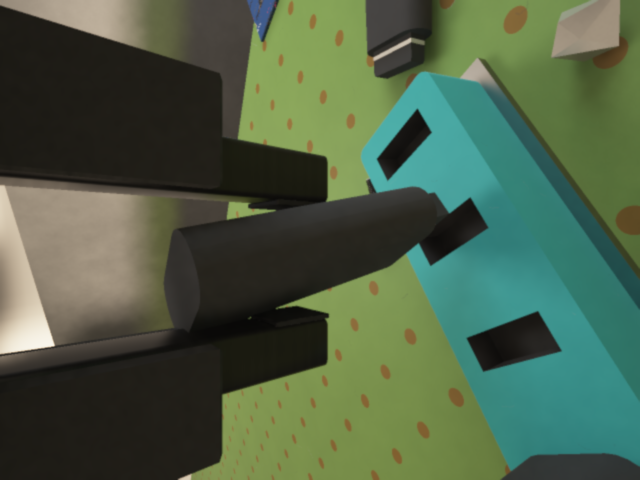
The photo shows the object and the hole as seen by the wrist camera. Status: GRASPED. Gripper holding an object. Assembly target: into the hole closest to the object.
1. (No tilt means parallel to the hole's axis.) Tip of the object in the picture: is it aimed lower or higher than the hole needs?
higher
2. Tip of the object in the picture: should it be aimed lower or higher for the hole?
lower
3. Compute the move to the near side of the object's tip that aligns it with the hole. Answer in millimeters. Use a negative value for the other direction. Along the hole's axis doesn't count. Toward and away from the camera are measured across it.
+3
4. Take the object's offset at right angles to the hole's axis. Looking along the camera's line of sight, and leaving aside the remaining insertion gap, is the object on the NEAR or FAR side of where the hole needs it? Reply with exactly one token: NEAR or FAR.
FAR
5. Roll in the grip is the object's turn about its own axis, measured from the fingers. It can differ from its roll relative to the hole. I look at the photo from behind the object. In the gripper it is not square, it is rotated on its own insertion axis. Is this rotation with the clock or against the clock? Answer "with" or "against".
against
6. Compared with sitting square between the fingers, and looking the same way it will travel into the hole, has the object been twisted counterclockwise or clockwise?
counterclockwise
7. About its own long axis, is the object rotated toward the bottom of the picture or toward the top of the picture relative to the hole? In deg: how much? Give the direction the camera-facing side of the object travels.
1° up
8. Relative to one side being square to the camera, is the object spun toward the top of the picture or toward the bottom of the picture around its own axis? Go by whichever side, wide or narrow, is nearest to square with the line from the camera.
Up
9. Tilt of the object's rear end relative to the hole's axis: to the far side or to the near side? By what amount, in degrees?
3° to the near side
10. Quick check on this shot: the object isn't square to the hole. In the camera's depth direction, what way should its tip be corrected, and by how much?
Toward the camera, 3°
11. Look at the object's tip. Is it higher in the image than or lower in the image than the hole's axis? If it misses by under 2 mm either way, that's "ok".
Higher
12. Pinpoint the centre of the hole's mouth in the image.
(448, 234)
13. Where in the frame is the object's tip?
(419, 223)
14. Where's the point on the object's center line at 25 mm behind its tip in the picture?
(370, 237)
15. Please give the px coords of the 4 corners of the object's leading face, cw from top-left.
(393, 232), (435, 193), (449, 213), (405, 250)
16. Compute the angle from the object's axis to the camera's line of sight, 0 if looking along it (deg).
40
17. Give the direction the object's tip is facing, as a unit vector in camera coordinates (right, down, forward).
[0.80, -0.21, 0.56]
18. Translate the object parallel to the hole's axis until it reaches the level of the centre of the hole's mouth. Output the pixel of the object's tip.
(441, 220)
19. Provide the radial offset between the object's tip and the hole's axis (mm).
6
